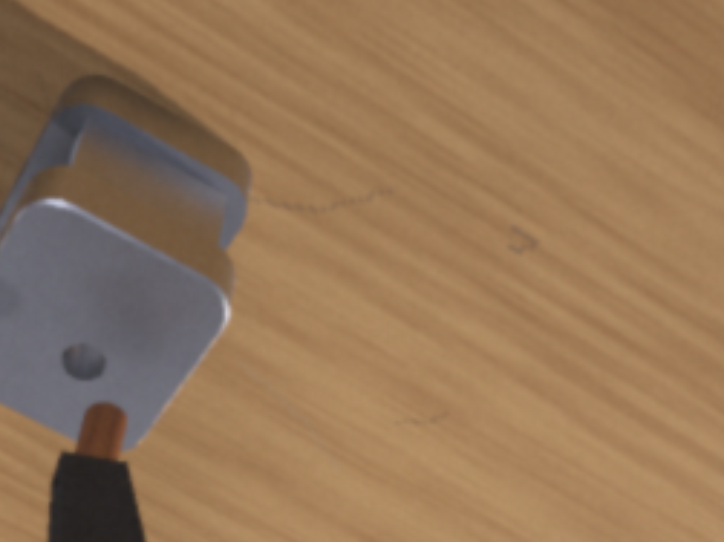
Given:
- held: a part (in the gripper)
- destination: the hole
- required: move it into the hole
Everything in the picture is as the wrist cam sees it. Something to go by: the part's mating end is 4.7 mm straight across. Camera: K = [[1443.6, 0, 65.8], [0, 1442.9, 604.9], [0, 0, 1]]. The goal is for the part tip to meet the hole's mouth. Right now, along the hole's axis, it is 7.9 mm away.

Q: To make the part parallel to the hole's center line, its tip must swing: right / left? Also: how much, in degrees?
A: 0°
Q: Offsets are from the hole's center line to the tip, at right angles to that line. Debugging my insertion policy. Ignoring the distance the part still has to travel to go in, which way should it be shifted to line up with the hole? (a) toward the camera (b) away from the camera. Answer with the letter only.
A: a
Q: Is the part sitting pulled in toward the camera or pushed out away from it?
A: Pushed out away from the camera, 1 mm.
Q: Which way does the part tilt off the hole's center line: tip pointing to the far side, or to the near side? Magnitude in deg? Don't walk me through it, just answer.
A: 0°
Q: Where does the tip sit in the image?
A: (105, 419)
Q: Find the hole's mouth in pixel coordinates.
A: (83, 362)
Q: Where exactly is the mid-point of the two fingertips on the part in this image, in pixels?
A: (67, 537)
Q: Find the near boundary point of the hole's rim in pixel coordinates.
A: (88, 344)
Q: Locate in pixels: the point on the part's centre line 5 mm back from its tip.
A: (98, 448)
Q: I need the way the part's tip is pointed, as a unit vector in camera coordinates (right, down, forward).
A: [0.17, -0.71, 0.68]
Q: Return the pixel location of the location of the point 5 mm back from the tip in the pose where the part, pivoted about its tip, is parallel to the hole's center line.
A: (98, 448)
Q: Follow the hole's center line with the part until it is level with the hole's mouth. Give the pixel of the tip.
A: (116, 375)
